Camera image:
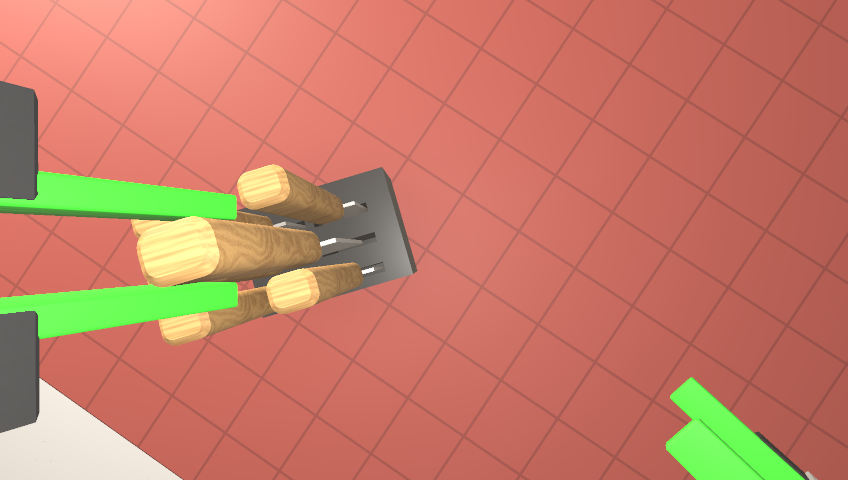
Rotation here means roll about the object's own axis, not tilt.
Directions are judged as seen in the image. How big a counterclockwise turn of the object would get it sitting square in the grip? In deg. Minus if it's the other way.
-15

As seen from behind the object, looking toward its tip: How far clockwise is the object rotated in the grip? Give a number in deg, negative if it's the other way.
-15

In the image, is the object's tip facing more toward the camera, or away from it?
away

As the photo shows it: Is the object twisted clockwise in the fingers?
no

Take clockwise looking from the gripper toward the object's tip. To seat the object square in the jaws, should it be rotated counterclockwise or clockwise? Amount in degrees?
clockwise, 15°
